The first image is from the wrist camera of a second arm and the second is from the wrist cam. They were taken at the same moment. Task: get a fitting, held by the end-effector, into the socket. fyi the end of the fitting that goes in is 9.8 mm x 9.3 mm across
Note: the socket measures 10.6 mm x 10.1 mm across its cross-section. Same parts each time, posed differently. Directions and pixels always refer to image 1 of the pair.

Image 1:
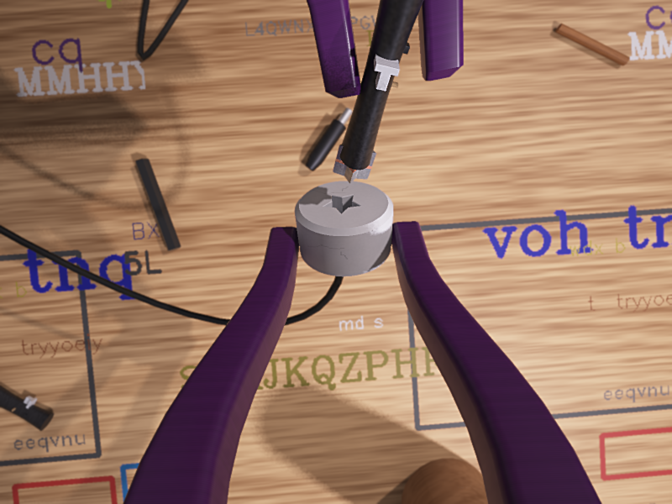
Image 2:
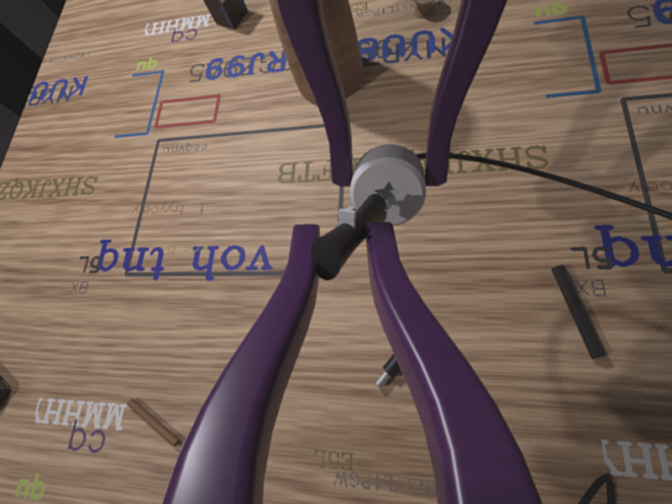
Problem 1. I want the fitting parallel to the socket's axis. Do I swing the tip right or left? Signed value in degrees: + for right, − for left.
15

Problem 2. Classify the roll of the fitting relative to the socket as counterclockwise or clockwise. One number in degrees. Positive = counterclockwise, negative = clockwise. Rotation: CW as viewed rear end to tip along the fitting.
0

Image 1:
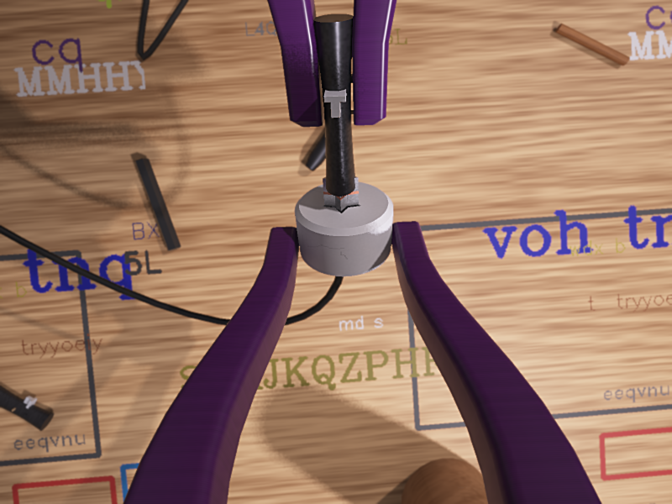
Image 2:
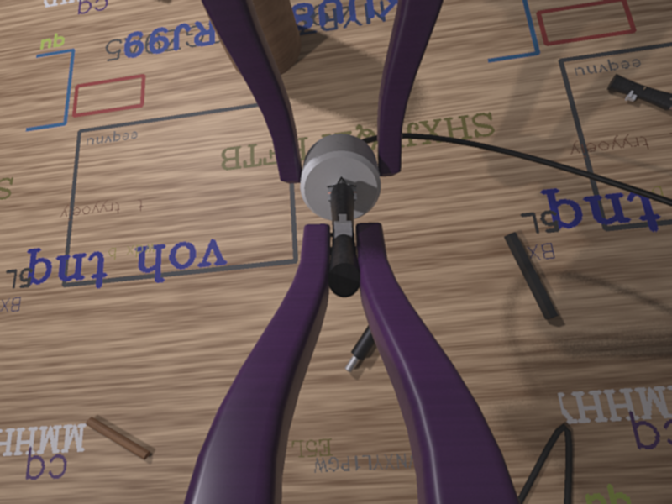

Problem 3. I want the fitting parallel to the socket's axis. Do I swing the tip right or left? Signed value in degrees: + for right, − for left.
0

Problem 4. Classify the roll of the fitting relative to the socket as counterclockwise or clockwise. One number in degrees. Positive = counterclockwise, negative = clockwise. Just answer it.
0

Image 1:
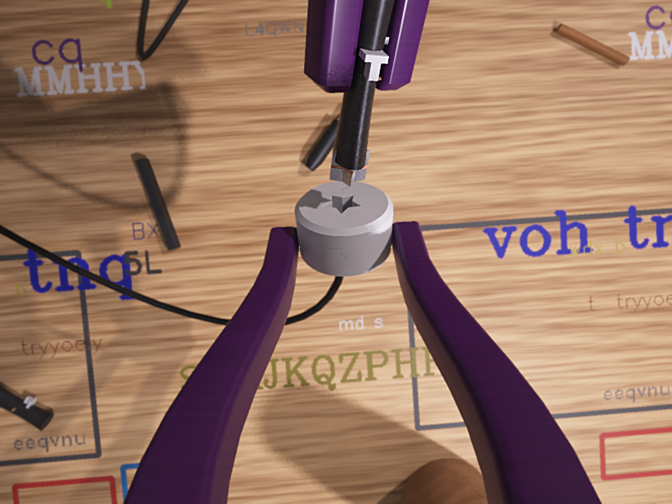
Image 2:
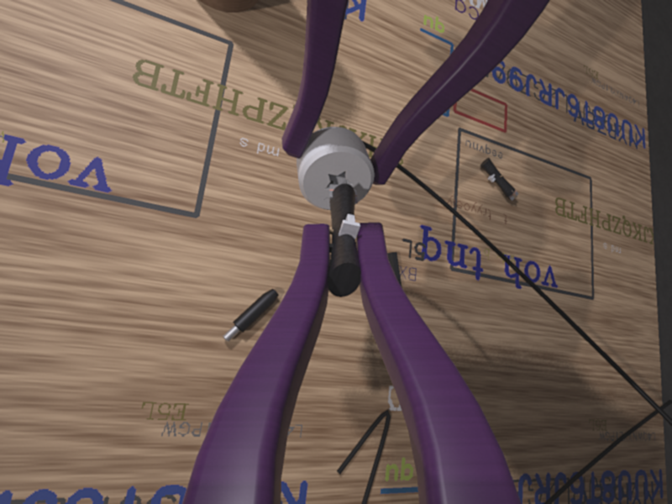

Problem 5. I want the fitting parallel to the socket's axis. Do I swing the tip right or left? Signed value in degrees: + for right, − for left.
10

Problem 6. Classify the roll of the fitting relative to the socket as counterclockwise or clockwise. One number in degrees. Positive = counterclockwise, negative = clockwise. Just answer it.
14
